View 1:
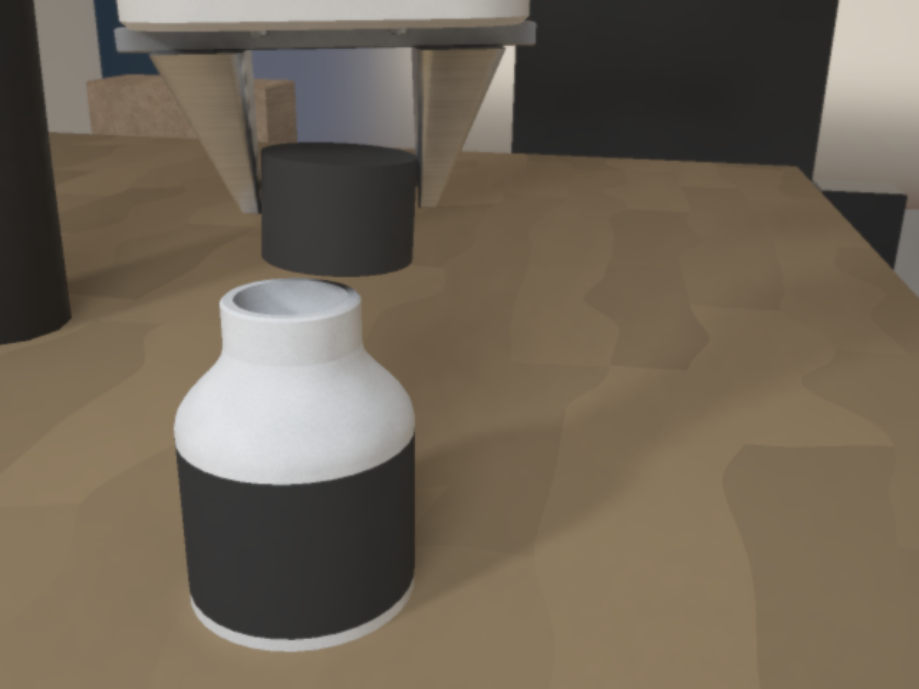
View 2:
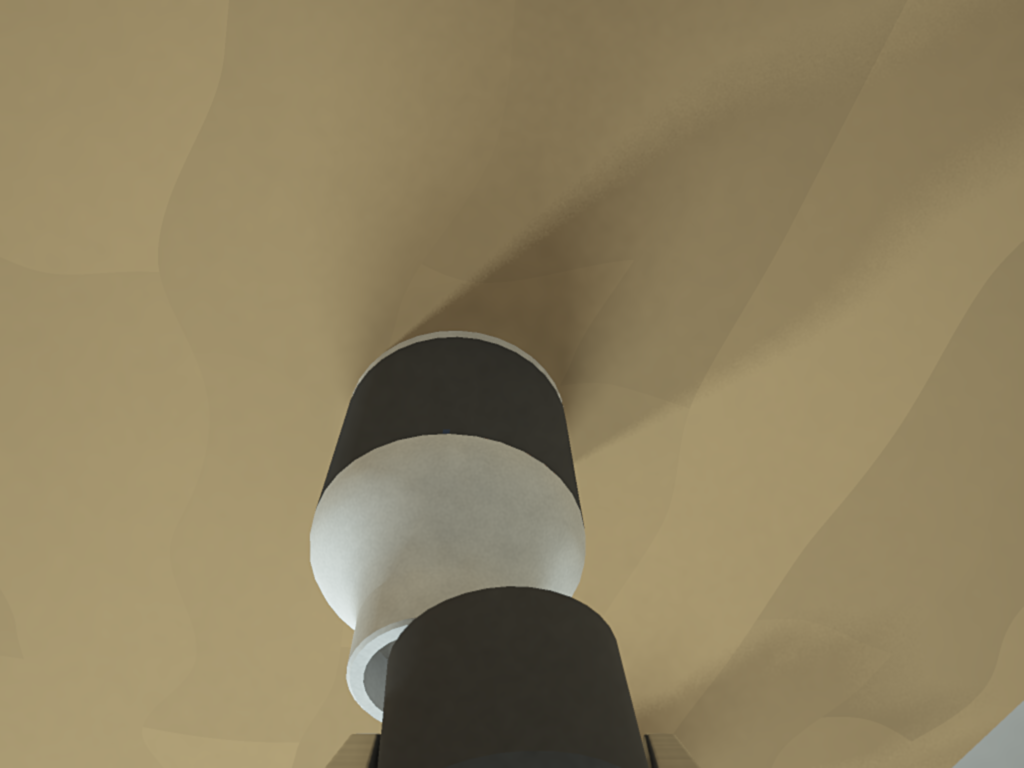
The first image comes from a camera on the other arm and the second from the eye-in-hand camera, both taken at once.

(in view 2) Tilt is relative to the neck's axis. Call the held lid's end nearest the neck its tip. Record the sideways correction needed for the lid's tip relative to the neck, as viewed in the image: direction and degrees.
Right, 2.7°
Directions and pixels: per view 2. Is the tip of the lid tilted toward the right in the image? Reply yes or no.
no
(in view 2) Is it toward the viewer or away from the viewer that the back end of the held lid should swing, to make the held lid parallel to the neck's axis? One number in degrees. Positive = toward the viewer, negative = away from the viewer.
-1.1
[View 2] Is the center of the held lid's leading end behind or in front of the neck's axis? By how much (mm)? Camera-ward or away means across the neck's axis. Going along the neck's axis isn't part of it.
14.6 mm in front
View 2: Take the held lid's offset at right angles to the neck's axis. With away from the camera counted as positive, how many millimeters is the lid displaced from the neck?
-14.6 mm
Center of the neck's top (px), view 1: [291, 296]
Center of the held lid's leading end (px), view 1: [337, 257]
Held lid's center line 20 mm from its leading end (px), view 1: [339, 188]
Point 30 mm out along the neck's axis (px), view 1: [286, 190]
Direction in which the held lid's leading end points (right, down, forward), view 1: [-0.06, 0.94, 0.33]
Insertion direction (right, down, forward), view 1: [-0.02, 0.94, 0.35]
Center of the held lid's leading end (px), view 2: [504, 668]
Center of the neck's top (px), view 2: [440, 682]
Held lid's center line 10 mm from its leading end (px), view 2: [508, 717]
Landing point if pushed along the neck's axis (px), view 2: [503, 635]
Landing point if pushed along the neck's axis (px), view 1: [338, 281]
